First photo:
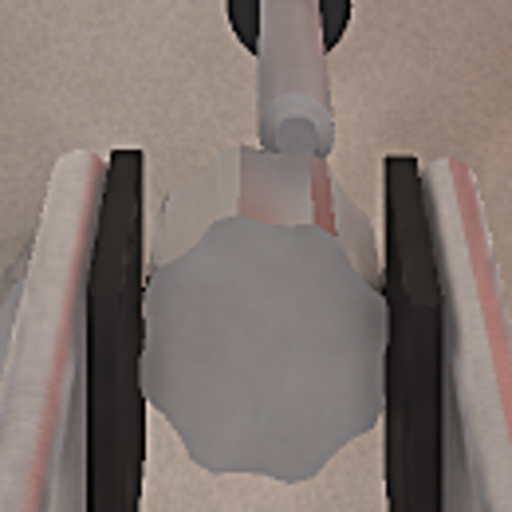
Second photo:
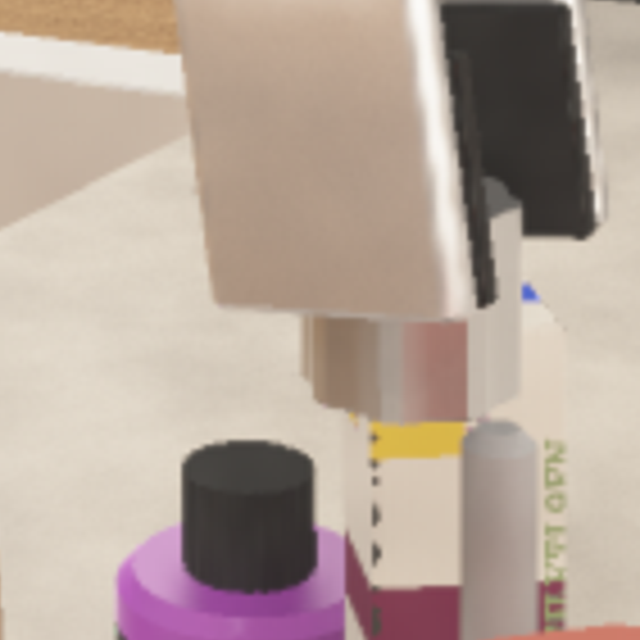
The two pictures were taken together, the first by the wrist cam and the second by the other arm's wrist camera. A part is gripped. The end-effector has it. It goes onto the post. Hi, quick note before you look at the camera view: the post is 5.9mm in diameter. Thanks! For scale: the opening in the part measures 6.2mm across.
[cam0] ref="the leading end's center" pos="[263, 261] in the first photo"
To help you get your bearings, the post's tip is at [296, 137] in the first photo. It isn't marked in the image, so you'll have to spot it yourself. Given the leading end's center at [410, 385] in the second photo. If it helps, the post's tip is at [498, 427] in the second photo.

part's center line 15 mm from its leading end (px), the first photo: [264, 345]
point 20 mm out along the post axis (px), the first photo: [302, 232]
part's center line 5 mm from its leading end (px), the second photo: [410, 325]
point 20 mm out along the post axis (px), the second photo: [498, 176]
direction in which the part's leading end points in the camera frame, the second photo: [0.02, 0.99, 0.11]
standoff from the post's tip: 0.7 mm
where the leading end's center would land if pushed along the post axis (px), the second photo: [410, 394]
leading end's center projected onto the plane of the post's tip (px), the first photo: [263, 257]
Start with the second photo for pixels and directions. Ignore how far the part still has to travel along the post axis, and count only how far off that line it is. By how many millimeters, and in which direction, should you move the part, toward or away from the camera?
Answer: 6.1 mm toward the camera
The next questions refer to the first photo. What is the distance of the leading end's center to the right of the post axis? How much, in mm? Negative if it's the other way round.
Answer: -2.8
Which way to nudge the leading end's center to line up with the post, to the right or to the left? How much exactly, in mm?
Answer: right, 2.8 mm
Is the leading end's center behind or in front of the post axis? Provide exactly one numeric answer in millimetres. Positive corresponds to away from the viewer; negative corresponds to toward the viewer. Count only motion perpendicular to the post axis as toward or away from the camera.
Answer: 8.7
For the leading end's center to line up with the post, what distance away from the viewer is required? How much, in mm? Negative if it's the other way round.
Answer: -8.7
